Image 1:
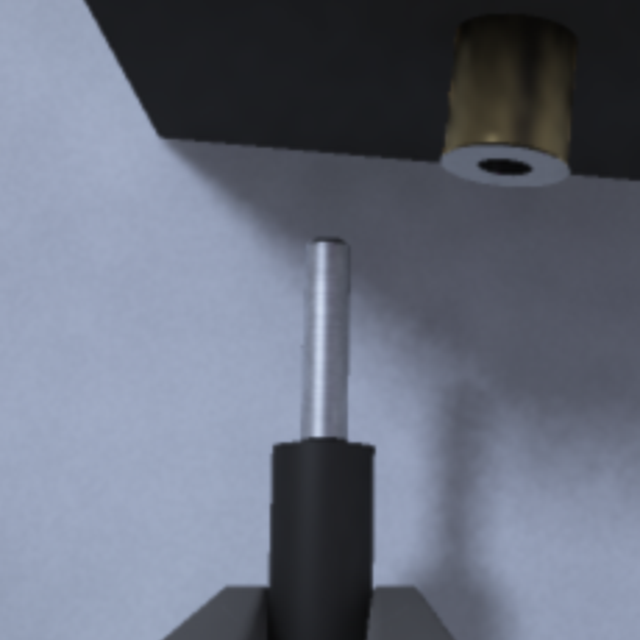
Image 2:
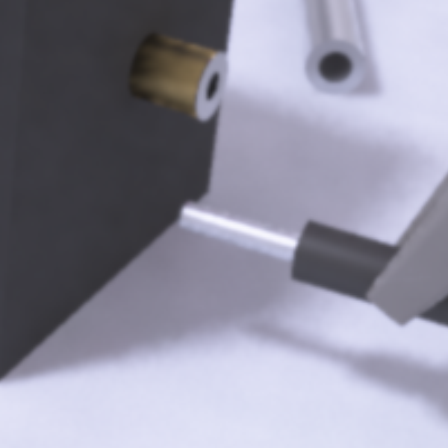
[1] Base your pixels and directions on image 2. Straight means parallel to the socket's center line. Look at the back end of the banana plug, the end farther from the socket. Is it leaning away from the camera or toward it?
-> Away
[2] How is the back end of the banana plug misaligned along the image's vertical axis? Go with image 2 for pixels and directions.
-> Tilted up
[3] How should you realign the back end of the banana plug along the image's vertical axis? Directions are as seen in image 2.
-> Tilt it down
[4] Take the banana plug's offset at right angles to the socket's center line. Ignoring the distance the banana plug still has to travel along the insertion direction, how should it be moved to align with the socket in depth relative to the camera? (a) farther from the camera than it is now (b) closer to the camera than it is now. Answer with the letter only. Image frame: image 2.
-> a
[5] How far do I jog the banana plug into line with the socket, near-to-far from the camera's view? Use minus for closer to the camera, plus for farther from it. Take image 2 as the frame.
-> +7 mm
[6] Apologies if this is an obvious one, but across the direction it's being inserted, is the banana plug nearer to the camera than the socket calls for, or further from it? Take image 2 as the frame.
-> nearer
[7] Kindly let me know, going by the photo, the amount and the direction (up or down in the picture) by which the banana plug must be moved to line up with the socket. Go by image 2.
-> Up, 19 mm
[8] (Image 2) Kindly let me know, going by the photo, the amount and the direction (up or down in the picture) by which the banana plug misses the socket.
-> Down, 19 mm
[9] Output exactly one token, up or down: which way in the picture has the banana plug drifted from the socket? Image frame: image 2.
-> down
